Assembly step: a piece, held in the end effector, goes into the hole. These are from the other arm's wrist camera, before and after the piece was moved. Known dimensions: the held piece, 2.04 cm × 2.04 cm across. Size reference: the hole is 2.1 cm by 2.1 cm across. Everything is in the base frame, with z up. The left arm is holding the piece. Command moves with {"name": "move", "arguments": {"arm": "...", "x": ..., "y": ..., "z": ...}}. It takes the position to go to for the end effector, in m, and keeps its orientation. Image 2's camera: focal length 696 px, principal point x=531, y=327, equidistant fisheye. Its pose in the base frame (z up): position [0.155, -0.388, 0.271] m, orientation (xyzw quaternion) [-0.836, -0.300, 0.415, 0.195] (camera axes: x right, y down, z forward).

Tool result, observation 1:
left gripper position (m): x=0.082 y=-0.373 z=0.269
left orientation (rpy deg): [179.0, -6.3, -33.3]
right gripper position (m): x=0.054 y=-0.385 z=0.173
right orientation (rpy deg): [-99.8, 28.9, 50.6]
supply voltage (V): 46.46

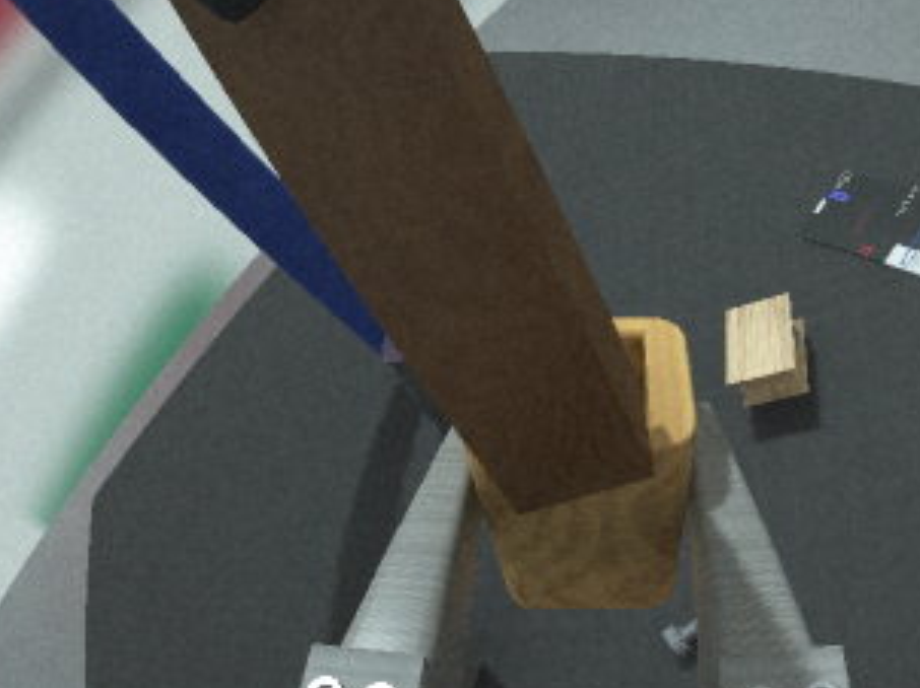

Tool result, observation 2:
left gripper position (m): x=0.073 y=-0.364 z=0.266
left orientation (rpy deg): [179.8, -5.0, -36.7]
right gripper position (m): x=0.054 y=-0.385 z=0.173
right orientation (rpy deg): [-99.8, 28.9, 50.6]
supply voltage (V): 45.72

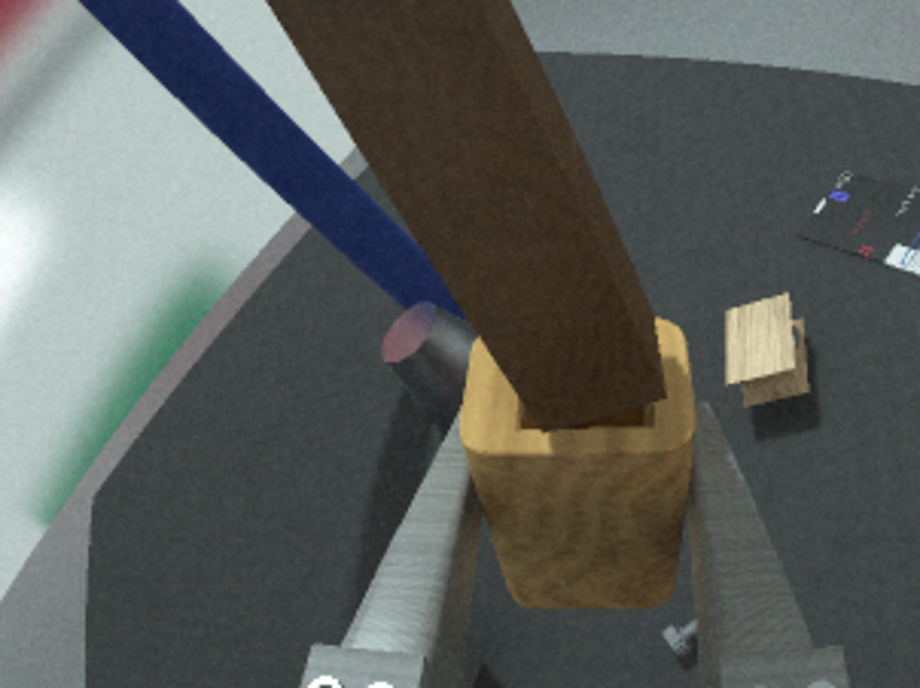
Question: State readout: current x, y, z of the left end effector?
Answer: x=0.073 y=-0.364 z=0.266

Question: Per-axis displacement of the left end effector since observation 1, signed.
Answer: x=-0.009 y=0.009 z=-0.003
